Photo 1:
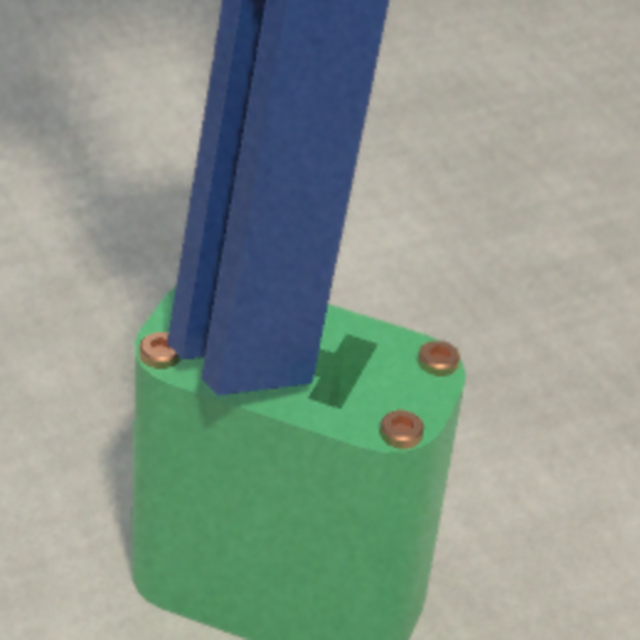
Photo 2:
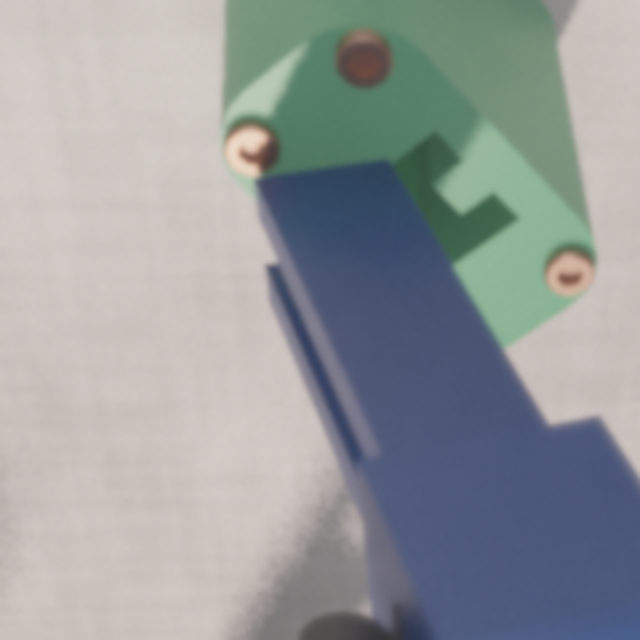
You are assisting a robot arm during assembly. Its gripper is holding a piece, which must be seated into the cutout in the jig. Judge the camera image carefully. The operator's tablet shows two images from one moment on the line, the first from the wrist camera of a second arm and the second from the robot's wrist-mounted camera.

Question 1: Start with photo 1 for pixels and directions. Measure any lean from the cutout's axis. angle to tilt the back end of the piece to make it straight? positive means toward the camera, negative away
+15°
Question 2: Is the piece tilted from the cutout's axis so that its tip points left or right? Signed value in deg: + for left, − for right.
5
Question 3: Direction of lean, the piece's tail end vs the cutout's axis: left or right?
Right
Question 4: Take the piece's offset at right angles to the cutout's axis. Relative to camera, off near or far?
Near
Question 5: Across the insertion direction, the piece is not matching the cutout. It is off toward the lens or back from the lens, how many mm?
Toward the lens, 6.3 mm.
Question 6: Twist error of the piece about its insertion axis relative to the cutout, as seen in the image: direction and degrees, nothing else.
clockwise 39°
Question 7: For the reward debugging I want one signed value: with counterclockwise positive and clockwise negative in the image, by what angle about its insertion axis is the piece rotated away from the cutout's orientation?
-39°
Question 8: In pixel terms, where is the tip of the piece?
(238,365)
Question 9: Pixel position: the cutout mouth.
(310,359)
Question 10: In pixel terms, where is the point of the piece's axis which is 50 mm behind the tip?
(295,54)
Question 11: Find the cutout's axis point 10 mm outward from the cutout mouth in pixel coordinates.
(315,311)
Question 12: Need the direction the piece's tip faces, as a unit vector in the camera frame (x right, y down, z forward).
[-0.19, 0.89, 0.40]
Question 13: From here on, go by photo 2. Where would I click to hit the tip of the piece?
(326,229)
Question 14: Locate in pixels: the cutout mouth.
(427,213)
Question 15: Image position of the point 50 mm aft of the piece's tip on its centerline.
(435,444)
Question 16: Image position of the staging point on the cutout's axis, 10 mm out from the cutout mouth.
(431,263)
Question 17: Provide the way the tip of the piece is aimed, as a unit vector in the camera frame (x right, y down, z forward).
[-0.33, -0.63, 0.70]
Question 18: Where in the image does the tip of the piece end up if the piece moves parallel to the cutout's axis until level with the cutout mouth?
(326,213)
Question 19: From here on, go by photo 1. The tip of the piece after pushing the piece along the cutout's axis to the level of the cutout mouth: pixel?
(237,381)
